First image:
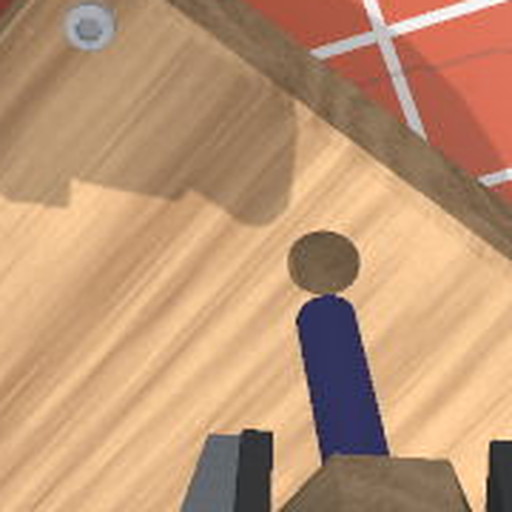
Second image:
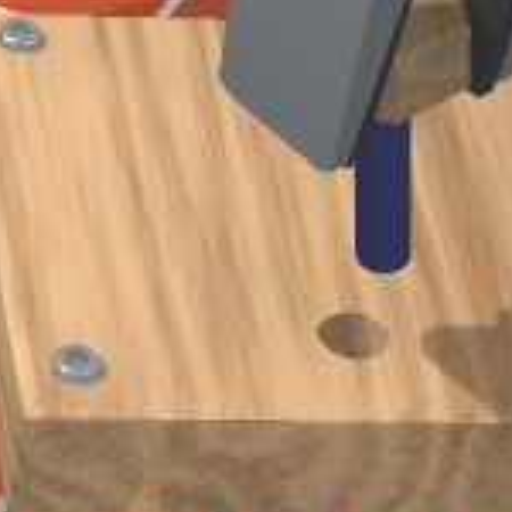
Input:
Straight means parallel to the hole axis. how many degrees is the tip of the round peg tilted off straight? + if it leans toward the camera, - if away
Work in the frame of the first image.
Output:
+4.5°

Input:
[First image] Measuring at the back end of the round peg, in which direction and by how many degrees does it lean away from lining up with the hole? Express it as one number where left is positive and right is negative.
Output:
-7.9°

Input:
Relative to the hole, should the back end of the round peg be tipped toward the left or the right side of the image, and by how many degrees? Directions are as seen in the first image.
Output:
Toward the left side, 7.9 degrees

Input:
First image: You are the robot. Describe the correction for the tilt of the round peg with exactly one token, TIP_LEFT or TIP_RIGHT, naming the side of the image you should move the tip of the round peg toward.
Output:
TIP_RIGHT

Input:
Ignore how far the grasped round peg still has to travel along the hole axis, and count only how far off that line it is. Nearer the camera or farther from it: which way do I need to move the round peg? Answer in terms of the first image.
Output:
Farther from it.
